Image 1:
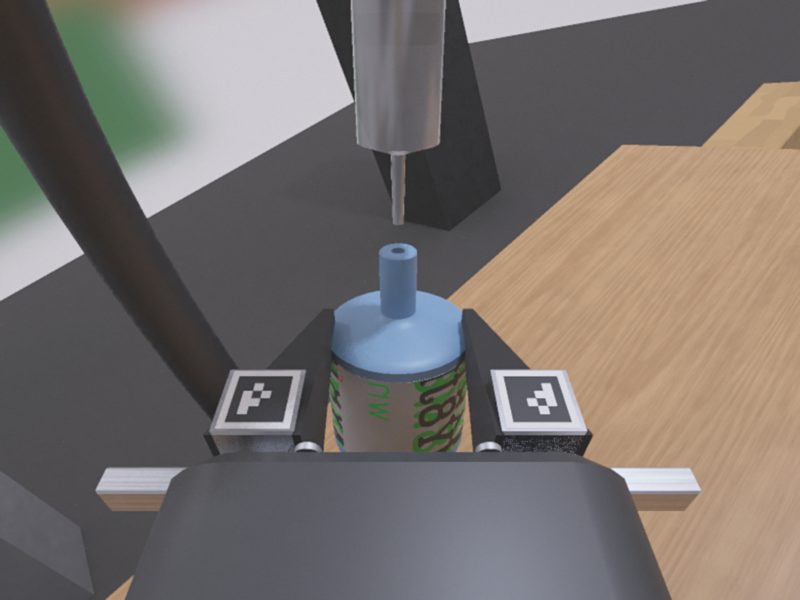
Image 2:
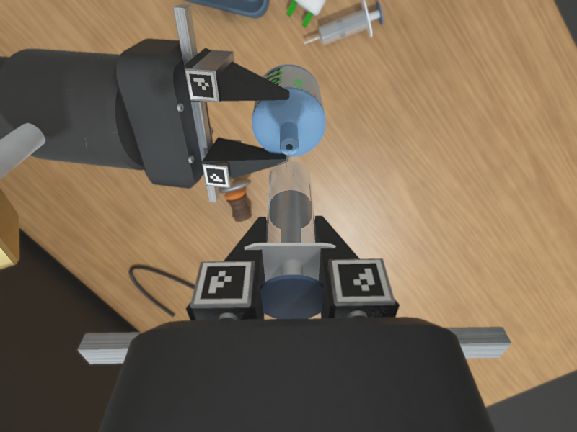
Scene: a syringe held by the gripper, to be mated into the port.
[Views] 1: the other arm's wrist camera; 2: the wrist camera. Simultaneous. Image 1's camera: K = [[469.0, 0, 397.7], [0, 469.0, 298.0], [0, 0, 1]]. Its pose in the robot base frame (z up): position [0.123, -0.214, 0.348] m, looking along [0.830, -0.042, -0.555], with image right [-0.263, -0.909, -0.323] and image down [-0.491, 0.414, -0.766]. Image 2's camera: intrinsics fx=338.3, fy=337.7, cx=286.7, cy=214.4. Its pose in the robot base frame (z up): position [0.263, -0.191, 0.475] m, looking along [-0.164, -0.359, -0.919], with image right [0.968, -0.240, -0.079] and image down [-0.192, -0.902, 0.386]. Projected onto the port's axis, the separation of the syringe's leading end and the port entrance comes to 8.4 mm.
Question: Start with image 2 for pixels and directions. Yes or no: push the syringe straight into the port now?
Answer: Yes. It's lined up and straight, so guide it straight in.
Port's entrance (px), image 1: [398, 250]
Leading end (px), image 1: [398, 222]
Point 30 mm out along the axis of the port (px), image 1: [398, 142]
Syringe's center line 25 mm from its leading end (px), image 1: [398, 128]
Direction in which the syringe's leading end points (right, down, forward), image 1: [0.00, 0.86, 0.51]
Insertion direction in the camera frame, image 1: [0.00, 0.86, 0.51]
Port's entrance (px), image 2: [289, 147]
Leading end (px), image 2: [289, 155]
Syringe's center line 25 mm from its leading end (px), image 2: [289, 182]
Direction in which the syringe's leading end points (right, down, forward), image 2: [-0.01, -0.67, 0.75]
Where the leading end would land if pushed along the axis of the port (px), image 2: [289, 147]
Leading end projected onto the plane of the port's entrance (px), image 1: [398, 250]
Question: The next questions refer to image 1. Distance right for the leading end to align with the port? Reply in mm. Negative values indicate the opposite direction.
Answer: 0
